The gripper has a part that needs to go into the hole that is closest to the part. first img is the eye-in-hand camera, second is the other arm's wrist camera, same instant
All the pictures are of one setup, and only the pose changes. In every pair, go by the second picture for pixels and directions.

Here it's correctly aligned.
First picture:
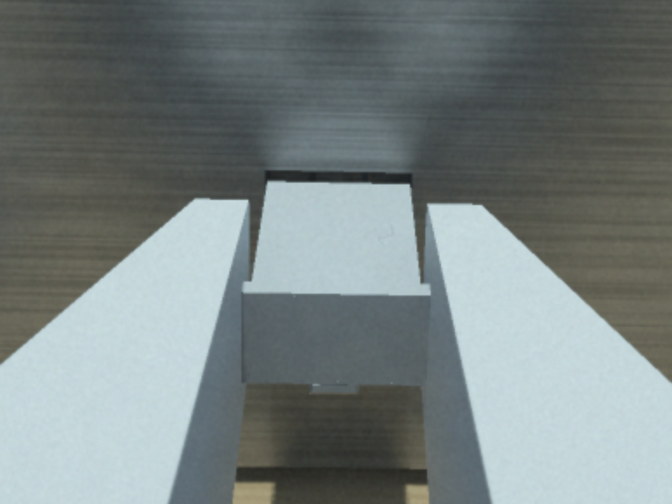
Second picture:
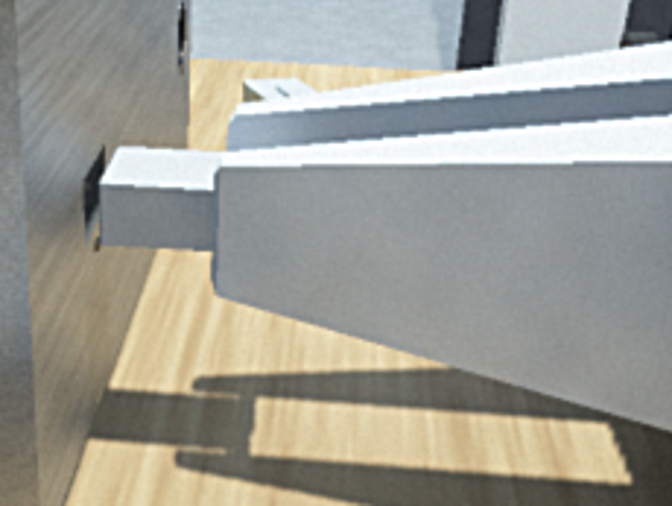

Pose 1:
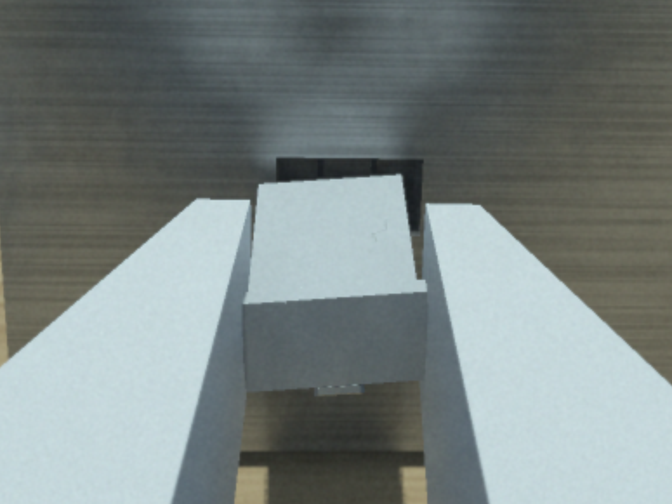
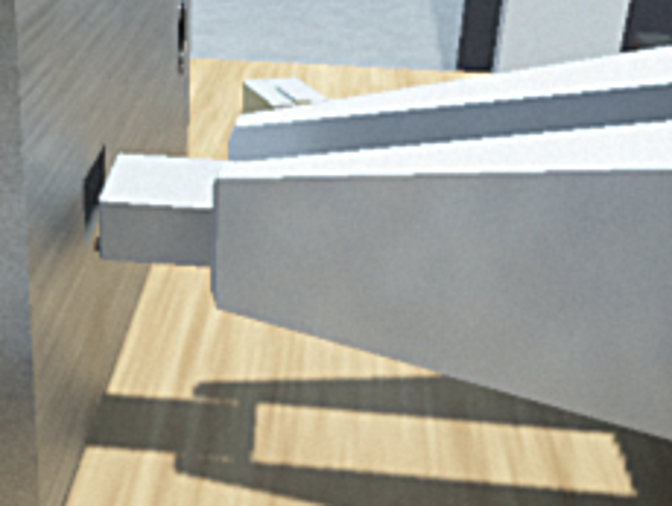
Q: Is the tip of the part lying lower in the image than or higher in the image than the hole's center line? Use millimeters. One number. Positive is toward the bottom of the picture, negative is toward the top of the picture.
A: 1
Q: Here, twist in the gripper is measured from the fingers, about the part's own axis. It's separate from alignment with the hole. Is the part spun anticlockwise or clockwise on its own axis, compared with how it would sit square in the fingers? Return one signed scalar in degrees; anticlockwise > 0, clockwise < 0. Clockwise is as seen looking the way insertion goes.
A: 5
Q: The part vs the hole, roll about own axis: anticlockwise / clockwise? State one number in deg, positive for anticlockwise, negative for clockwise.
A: 5
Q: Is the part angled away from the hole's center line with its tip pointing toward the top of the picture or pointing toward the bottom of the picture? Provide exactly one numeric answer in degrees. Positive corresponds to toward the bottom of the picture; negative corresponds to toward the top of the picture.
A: 0
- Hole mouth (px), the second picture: [95, 193]
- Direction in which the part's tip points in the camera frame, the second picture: [-0.99, -0.08, 0.08]

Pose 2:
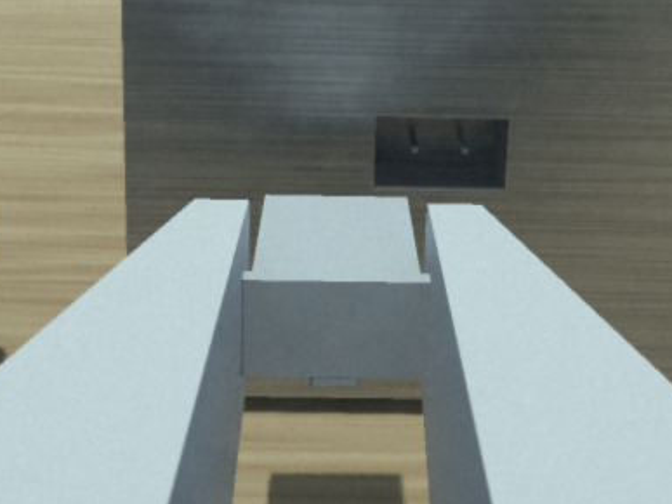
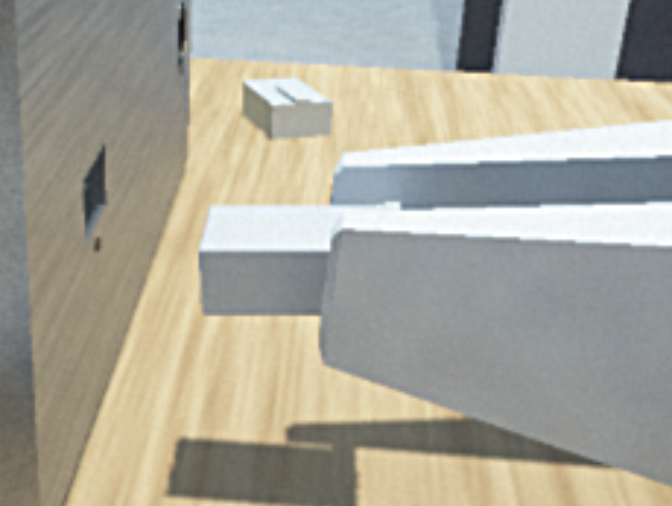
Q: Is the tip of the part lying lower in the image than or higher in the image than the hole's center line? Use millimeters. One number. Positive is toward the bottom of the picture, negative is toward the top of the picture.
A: 8
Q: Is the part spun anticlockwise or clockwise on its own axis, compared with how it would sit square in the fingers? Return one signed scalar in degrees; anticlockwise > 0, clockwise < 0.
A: 0
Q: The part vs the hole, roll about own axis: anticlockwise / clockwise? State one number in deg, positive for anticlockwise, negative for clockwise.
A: 0
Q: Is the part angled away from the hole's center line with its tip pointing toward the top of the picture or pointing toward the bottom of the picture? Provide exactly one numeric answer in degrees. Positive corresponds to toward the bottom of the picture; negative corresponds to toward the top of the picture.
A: 3
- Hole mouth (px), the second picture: [95, 193]
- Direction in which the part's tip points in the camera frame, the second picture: [-0.99, -0.01, 0.11]

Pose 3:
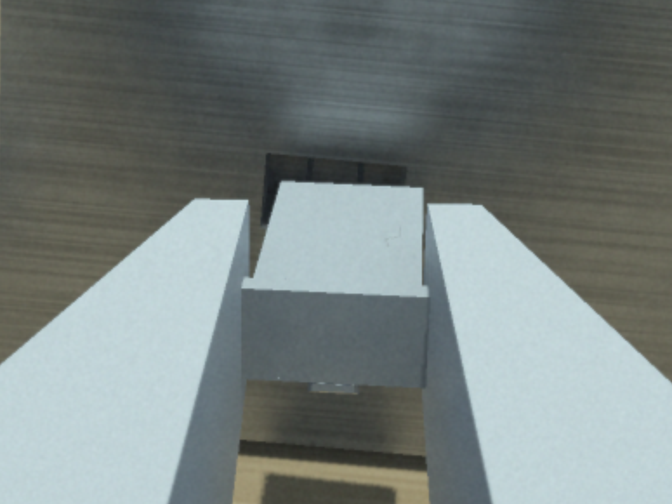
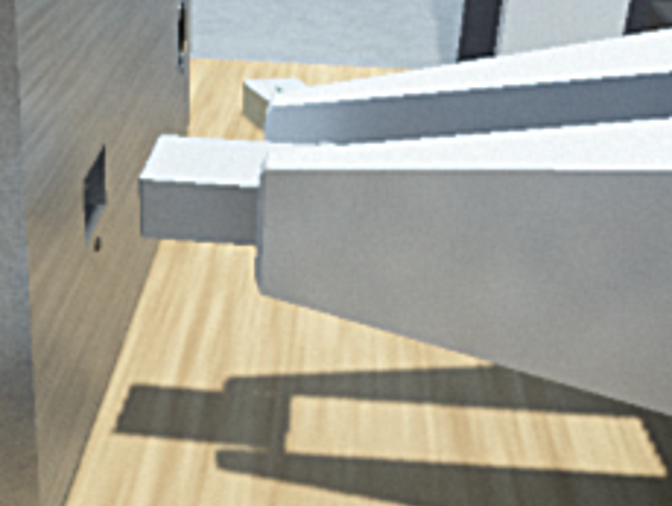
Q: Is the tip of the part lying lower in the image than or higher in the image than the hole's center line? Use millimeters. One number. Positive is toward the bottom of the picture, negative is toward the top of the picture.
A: -2
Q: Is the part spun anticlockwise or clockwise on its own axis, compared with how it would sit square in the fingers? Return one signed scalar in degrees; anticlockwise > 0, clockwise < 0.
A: 0
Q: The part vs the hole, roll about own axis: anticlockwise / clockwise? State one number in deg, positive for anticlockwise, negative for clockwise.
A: 4
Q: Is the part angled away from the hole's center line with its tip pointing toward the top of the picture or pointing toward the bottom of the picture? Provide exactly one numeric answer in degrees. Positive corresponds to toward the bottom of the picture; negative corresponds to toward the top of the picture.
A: -1
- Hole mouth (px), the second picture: [95, 193]
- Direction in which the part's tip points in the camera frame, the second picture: [-0.99, -0.09, 0.12]
